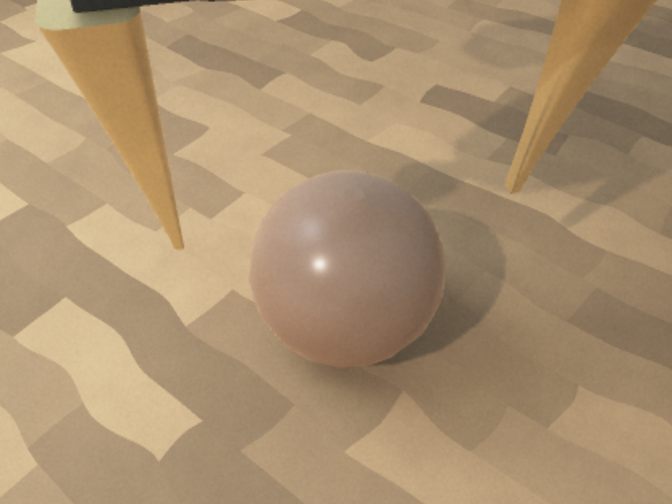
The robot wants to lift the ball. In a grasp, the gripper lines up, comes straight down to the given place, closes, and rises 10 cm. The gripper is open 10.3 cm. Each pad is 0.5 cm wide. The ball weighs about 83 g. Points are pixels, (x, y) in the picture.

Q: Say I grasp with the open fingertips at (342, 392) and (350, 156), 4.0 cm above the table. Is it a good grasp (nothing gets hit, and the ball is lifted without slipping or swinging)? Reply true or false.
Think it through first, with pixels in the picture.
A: Way in: clear.
The fingers overlap it by 2.4 cm from their tips.
Width at the pads: 6.1 cm
Once gripped, the pads press on it about 10° from head-on.
Weight: about 83 g
Center of mass: (345, 268), 0.1 cm horizontally from the middle of where it's gripped
The pads can hold that.
Answer: true
